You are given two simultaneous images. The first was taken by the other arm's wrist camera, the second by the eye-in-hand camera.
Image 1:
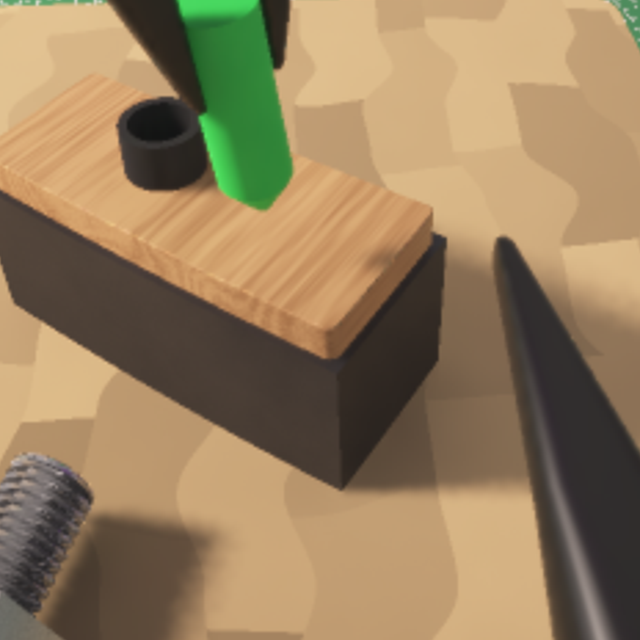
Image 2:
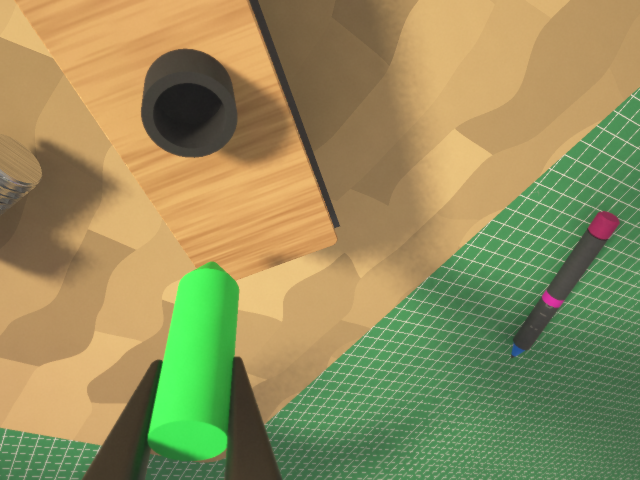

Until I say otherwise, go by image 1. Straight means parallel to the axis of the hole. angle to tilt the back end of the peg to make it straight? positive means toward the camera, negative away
-4°
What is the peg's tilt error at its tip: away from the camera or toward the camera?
The tip is off by 4° away from the camera.
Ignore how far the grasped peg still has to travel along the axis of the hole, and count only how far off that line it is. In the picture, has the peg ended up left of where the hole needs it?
No
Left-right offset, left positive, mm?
-19 mm
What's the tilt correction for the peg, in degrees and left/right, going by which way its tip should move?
7° left
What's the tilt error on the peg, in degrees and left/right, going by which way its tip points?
7° right
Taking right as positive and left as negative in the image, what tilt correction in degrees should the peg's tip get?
-7°
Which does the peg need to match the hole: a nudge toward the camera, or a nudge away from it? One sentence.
It needs a nudge away from the camera.
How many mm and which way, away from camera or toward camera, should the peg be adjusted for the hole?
35 mm away from the camera.
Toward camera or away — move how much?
35 mm away from the camera.
